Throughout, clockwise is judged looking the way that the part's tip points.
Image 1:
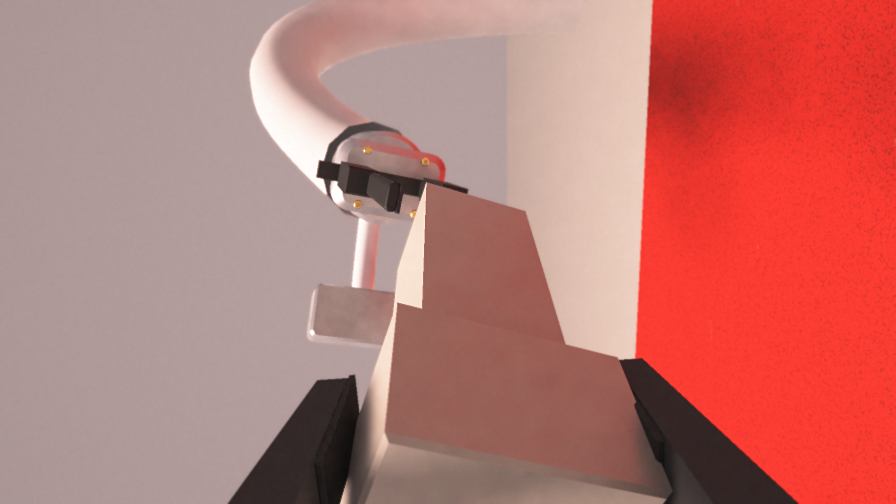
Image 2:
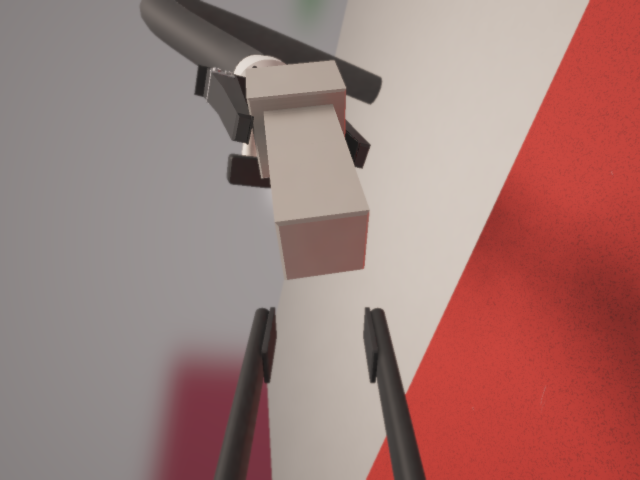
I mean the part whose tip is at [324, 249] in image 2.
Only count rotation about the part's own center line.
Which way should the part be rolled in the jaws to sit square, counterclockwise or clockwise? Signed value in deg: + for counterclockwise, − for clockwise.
22
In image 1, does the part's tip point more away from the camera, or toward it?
Away
